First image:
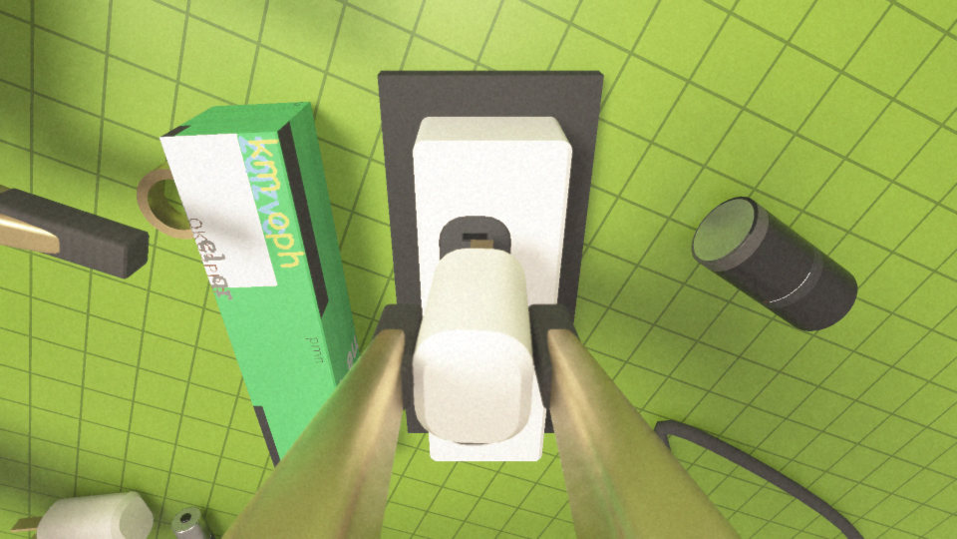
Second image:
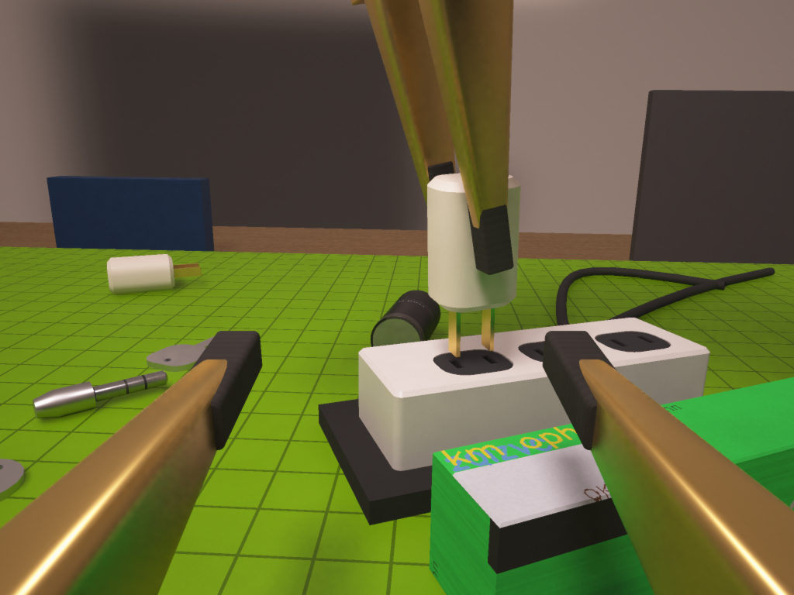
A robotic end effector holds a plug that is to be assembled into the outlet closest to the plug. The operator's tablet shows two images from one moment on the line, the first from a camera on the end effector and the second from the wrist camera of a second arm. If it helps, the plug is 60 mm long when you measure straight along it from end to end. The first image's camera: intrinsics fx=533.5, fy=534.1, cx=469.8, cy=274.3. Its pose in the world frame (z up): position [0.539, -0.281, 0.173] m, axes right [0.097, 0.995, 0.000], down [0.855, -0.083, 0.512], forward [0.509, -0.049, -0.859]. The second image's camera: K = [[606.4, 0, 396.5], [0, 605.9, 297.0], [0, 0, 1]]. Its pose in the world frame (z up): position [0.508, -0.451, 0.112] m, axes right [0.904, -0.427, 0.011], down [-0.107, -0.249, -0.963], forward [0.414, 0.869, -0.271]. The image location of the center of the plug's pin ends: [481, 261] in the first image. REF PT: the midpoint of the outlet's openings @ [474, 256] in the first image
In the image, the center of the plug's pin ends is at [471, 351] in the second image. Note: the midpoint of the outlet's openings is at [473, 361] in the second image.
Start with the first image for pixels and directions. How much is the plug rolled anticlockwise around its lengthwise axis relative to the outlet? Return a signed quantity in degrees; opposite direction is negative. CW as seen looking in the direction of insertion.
0
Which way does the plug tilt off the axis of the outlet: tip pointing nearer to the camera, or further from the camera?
further
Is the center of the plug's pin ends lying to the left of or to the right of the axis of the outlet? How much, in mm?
right, 2 mm
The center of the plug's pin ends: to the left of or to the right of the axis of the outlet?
right
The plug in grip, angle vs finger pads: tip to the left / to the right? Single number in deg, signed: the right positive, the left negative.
3
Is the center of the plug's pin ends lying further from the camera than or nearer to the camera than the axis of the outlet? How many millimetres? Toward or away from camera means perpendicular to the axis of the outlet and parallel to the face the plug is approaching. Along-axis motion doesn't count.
0 mm
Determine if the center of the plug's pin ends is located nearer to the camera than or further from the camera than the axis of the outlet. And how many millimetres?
0 mm
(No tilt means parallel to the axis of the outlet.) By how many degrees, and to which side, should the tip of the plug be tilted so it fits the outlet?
3° to the left
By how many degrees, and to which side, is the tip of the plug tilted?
3° to the right
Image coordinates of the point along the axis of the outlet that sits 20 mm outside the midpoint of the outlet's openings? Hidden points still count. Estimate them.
[475, 293]
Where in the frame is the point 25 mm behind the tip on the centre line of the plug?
[478, 305]
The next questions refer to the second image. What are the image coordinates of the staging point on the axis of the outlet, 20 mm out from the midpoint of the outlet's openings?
[475, 305]
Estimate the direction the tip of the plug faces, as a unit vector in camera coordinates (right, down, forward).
[0.03, 0.94, 0.34]
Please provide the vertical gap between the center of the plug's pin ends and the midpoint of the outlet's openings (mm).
3 mm
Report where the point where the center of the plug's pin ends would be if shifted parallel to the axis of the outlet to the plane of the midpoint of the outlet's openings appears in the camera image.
[470, 359]
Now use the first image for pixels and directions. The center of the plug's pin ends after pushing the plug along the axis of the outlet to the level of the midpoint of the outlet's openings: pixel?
[481, 256]
